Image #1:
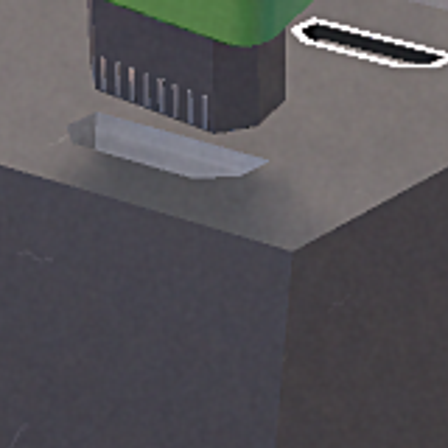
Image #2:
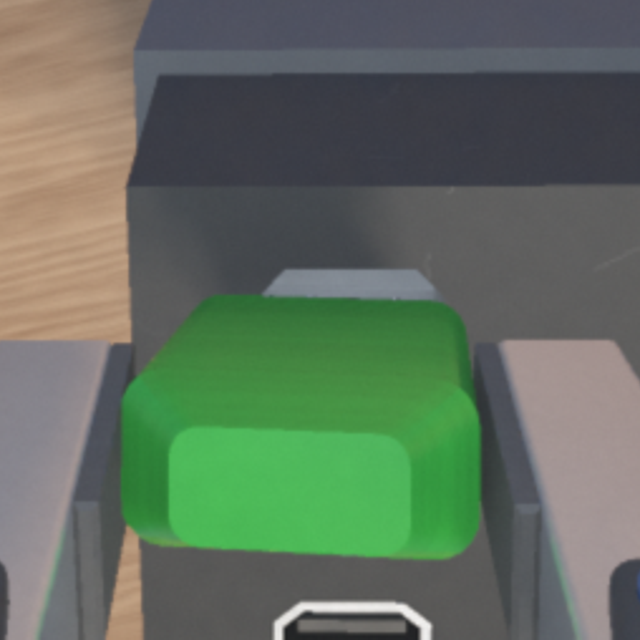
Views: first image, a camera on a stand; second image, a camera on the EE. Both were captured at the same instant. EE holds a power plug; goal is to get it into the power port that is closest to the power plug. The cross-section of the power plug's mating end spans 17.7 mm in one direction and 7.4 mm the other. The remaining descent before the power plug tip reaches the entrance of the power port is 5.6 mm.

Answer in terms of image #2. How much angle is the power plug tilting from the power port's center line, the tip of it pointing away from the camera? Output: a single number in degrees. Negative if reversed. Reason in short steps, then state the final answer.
If it were straight, the power plug would be seen about 29° from end-on
It's seen about 12° from end-on
Its back end leans 29 - 12 = 17° towards the camera, so its tip points away from the camera
=> 17
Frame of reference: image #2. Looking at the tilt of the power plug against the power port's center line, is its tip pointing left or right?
right
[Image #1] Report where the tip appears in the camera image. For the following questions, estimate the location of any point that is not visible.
(178, 92)
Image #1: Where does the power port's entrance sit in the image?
(157, 148)
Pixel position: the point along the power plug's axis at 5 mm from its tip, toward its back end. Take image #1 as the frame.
(176, 45)
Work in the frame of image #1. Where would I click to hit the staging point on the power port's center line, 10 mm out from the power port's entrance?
(164, 40)
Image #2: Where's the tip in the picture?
(335, 336)
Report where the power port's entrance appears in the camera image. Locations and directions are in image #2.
(350, 307)
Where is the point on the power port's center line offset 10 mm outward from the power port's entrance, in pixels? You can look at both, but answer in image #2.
(355, 359)
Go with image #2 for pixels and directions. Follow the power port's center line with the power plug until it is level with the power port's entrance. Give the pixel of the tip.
(333, 307)
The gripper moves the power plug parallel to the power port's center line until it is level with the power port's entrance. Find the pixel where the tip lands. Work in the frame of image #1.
(173, 152)
